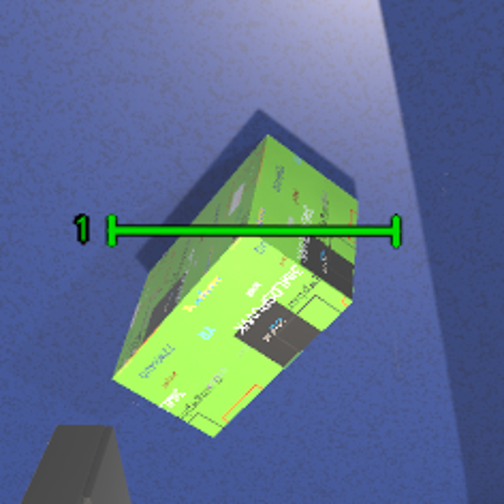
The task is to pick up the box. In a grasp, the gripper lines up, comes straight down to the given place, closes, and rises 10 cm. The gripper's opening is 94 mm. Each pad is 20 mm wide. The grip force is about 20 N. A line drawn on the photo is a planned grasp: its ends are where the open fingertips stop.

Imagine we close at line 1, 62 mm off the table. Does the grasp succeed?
No
